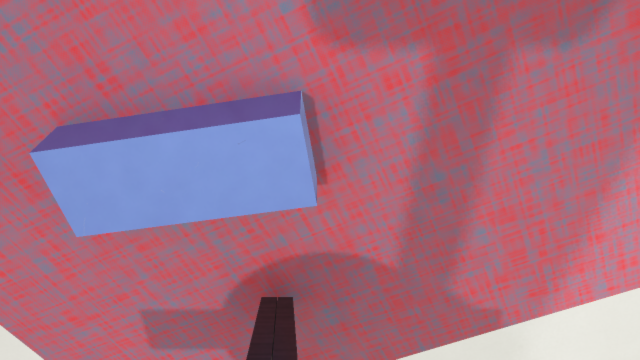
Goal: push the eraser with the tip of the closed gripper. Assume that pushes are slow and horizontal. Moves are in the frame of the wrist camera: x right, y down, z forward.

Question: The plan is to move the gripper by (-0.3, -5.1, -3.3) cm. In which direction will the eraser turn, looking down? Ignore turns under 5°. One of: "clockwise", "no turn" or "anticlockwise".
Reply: anticlockwise
